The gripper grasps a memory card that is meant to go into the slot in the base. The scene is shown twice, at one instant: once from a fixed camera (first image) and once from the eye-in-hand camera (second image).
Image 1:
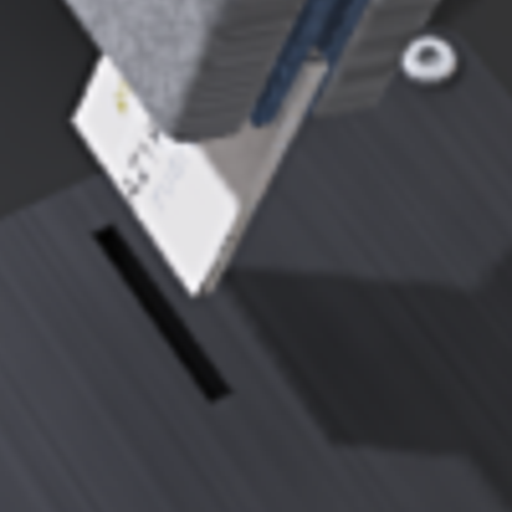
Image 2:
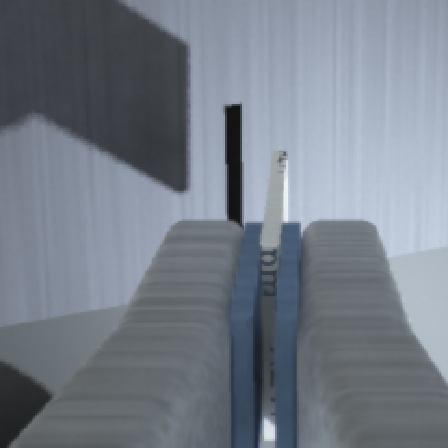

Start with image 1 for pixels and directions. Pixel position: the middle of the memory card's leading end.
[141, 206]

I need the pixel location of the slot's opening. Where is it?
[160, 312]

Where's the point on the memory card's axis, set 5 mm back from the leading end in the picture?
[157, 172]

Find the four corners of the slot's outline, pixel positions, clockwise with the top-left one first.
[90, 233], [113, 222], [233, 393], [210, 404]

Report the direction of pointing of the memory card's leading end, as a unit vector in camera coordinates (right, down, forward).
[-0.37, 0.68, 0.63]

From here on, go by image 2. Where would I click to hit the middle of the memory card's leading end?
[280, 229]

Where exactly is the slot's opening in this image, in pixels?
[234, 177]

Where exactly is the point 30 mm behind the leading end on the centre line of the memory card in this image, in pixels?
[271, 335]

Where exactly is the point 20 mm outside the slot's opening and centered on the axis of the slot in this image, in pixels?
[273, 227]

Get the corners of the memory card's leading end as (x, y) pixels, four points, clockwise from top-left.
[272, 150], [287, 150], [288, 306], [274, 306]

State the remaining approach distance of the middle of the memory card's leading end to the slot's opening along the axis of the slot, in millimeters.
18.4 mm

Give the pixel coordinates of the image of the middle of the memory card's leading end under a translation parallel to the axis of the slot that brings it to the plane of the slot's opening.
[243, 183]

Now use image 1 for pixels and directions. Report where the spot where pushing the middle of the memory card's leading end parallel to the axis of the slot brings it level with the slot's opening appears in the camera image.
[141, 309]

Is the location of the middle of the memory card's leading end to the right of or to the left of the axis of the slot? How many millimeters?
left, 2.0 mm

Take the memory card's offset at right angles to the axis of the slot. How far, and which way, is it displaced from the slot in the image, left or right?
2.0 mm left

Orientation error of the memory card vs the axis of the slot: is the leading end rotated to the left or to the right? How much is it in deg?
left, 19°

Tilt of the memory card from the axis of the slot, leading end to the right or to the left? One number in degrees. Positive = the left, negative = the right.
19

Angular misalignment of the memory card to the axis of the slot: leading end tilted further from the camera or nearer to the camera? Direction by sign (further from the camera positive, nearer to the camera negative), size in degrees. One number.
-9

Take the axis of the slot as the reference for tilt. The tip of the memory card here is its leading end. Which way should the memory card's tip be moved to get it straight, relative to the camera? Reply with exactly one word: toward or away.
away

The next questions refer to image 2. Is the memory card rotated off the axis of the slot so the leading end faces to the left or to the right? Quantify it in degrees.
right, 21°

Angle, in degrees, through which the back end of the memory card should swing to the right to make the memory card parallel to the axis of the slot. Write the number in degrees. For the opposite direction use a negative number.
21
